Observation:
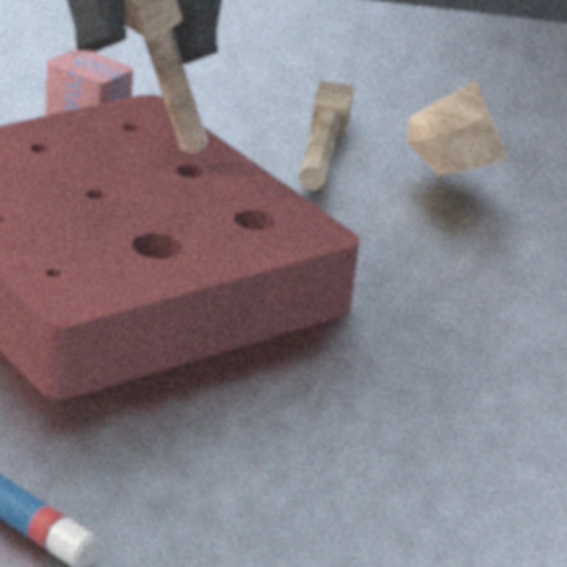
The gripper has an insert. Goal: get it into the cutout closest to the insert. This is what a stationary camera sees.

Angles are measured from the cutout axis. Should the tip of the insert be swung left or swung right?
It should be swung left.
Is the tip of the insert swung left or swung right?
It's swung right.
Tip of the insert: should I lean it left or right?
Left.
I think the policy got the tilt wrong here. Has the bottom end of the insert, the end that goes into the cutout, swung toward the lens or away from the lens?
away
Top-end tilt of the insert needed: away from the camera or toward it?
The top end needs tilting 13° away from the camera.
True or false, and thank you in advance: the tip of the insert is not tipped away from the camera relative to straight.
False
